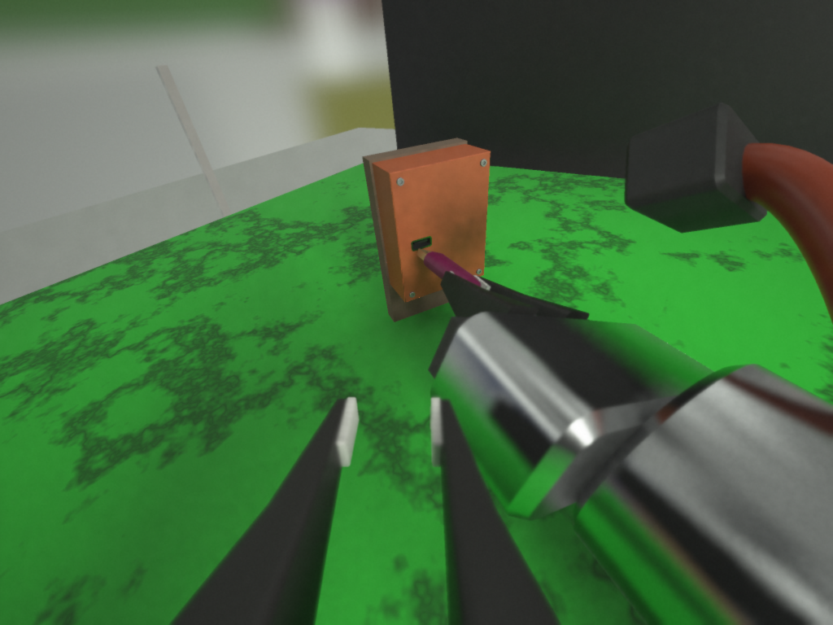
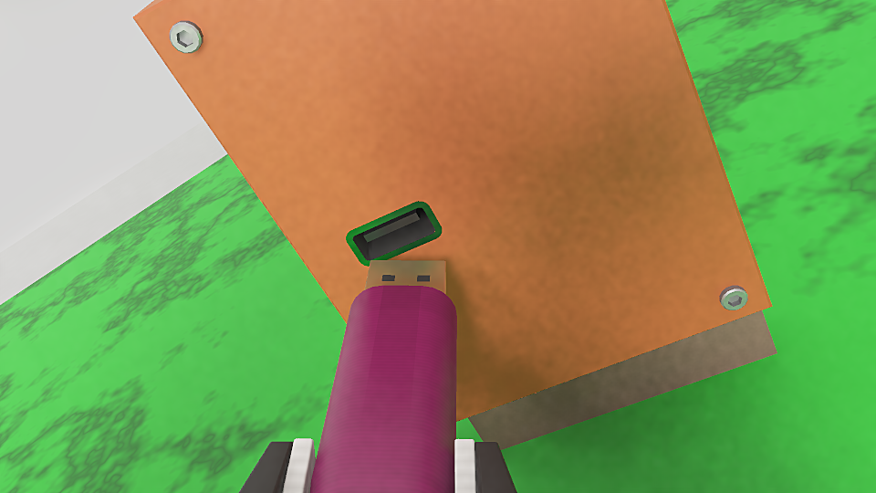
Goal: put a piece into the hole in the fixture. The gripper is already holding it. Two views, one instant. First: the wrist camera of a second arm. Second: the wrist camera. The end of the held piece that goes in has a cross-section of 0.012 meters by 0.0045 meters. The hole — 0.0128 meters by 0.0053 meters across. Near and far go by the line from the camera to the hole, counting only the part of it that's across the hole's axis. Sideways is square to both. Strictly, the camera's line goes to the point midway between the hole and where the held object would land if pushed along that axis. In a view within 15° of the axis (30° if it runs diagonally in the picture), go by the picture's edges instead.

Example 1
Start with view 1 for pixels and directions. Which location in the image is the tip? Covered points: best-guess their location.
[425, 253]
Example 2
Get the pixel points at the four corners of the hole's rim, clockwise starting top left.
[412, 242], [430, 237], [430, 244], [413, 249]
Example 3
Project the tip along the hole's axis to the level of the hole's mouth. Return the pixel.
[422, 250]
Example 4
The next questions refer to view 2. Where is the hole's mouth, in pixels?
[393, 234]
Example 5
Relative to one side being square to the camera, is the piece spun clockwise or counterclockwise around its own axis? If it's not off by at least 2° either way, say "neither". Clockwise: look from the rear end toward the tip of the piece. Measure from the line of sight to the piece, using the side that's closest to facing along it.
Counterclockwise
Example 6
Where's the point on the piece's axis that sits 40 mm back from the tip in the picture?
[387, 450]
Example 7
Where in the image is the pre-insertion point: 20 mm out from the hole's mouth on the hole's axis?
[385, 307]
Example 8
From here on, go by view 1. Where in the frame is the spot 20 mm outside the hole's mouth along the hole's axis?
[436, 256]
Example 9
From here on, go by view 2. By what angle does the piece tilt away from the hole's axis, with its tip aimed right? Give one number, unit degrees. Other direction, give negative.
1
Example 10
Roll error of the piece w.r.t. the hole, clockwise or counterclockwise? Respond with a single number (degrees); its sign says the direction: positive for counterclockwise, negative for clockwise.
-26
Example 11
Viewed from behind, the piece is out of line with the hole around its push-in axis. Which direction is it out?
Clockwise
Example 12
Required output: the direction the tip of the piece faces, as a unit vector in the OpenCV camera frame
[0.03, -0.47, 0.88]
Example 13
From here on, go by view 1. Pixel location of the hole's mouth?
[421, 243]
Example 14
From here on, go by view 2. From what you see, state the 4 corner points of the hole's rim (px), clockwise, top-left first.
[351, 237], [421, 205], [436, 231], [367, 261]
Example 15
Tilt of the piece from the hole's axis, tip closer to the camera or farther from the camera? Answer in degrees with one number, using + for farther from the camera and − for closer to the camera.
3
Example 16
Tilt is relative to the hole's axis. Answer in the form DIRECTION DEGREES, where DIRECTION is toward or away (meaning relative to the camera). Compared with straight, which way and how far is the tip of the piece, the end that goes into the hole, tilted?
away 3
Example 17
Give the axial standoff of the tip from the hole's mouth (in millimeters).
4.1 mm
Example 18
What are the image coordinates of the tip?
[408, 272]
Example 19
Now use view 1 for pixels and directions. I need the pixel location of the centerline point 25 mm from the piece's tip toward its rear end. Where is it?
[444, 268]
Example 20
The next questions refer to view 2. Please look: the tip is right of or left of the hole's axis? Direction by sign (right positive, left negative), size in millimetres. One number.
2.9
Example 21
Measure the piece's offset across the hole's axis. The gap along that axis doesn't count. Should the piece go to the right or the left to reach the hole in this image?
The left
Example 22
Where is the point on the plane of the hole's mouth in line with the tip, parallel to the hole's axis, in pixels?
[409, 258]
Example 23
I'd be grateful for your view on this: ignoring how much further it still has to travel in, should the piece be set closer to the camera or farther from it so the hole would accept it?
closer
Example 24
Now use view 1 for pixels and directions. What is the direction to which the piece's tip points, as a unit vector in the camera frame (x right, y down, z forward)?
[-0.44, -0.48, 0.76]
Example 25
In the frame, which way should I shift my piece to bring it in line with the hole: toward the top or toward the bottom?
top
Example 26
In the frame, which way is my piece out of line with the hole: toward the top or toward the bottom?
bottom
